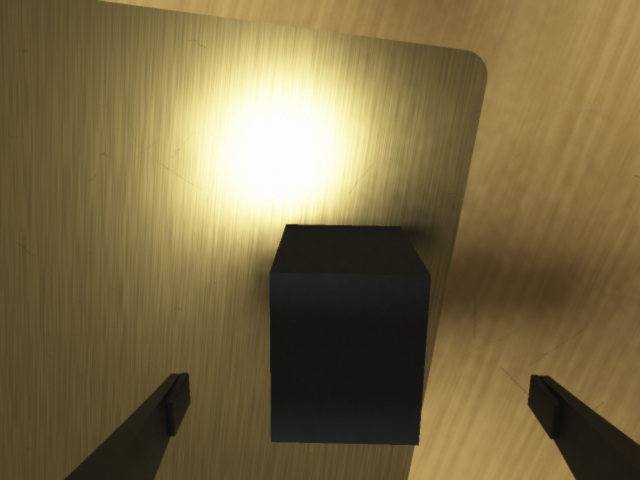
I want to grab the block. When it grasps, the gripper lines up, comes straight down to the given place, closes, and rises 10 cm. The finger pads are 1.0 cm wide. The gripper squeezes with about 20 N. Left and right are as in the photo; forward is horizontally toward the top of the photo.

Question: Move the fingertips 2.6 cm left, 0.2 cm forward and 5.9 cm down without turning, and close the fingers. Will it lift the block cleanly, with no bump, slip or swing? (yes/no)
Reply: yes
